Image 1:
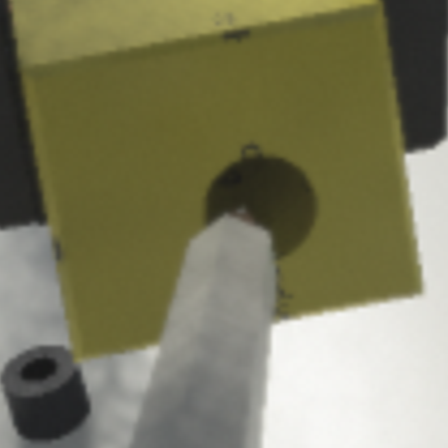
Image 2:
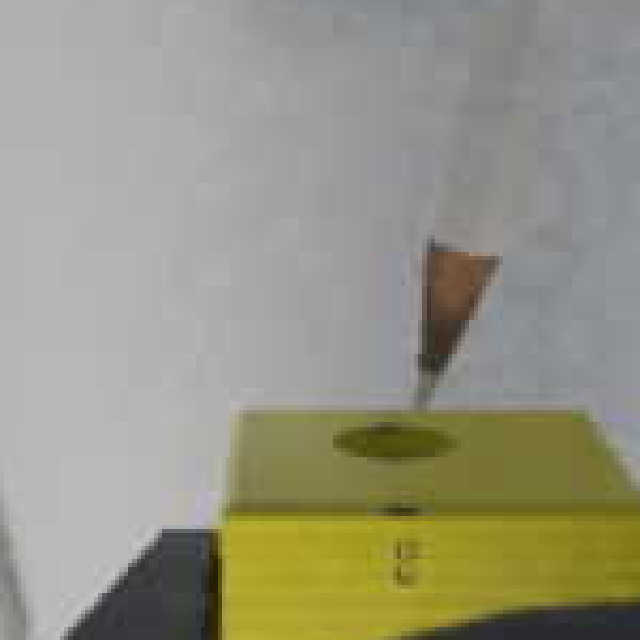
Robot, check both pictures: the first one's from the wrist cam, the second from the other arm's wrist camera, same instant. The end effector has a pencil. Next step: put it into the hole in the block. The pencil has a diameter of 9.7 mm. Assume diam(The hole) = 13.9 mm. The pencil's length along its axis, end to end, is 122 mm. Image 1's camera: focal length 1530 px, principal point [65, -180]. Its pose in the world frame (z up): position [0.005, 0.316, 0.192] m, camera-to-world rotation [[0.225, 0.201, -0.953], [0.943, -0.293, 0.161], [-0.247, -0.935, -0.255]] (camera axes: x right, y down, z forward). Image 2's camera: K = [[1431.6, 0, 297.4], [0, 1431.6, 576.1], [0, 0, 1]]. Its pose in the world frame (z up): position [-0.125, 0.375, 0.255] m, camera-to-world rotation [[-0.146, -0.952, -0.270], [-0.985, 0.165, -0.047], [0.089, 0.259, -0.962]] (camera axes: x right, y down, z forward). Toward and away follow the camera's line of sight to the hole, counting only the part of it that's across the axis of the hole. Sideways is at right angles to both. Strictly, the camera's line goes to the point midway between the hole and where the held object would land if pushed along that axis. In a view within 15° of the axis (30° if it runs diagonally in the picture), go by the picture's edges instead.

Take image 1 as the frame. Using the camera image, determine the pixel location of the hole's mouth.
[260, 209]

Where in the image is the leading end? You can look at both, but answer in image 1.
[242, 211]

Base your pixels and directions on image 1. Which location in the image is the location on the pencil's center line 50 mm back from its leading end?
[214, 360]

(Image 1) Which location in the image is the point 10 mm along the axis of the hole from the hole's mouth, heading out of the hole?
[277, 242]

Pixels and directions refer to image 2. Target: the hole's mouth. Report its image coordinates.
[393, 441]

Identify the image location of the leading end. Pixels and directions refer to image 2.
[420, 409]

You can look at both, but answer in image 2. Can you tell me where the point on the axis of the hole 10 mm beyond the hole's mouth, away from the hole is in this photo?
[395, 355]

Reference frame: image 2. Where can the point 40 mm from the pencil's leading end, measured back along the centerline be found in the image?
[519, 43]

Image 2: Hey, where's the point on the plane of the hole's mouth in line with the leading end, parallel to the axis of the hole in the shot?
[418, 446]

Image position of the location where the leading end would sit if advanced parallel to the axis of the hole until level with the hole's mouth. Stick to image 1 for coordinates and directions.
[235, 198]

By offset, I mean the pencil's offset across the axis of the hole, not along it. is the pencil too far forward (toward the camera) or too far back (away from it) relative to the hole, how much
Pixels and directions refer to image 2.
too far forward, 1.8 mm

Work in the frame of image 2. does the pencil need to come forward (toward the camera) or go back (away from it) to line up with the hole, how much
back, 1.8 mm

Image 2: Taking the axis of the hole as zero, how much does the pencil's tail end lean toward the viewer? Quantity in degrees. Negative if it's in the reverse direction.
8

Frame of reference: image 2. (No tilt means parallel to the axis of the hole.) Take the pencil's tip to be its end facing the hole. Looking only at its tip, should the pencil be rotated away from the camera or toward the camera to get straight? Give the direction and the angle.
Toward the camera, 8°

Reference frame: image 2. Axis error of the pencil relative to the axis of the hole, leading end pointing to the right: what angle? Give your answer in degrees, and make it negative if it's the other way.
-12

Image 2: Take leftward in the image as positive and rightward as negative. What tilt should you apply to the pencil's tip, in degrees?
-12°

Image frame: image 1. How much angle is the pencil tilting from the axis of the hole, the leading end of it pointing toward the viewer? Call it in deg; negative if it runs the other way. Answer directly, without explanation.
-12

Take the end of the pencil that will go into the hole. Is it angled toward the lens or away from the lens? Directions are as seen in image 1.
Away from the lens

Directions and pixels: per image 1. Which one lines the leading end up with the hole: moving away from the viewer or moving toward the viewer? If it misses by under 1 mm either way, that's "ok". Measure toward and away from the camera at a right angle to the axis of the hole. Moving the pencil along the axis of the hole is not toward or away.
away
